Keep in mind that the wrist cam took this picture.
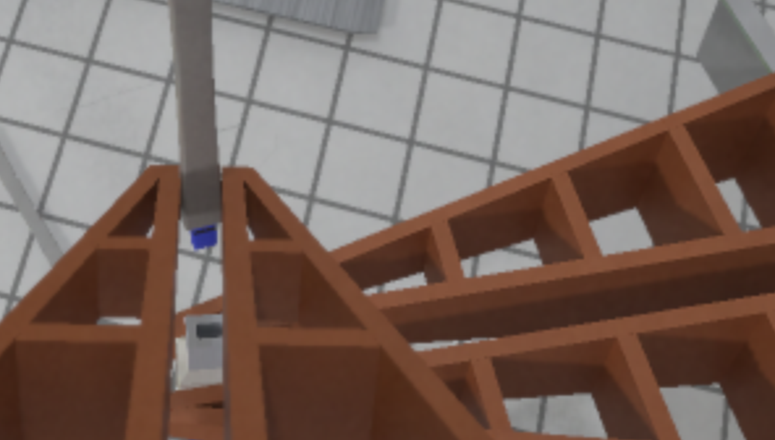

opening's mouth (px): x=210, y=330
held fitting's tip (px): x=204, y=242
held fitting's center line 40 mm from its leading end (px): x=192, y=48
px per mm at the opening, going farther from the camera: 5.5
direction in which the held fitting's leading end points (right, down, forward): [0.03, 0.67, 0.74]
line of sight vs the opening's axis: 32°
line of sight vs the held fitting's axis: 38°
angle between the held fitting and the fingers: 67°

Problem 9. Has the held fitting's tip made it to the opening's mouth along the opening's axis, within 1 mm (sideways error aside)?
no
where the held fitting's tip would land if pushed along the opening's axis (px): x=203, y=276

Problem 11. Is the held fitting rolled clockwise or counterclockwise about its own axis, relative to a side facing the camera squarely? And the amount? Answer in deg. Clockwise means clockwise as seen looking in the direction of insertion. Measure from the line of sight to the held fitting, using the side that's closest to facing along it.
Unclear from this view: probably between 1° counterclockwise and 31° counterclockwise. A closer look or another angle would help.

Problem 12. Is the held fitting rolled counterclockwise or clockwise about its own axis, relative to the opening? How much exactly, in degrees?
Unclear from this view: somewhere between 4° clockwise and 26° counterclockwise. A closer look or another angle would help.

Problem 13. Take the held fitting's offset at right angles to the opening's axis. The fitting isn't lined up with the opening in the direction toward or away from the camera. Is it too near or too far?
Too far

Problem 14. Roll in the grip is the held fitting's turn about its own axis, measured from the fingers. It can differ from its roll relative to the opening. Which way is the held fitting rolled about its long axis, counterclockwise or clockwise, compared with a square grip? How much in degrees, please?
Hard to tell from this view: somewhere between 6° clockwise and 23° counterclockwise. A closer look or another angle would help.

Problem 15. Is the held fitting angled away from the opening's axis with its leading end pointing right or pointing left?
right

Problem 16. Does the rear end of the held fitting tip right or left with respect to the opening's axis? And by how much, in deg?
left, 3°
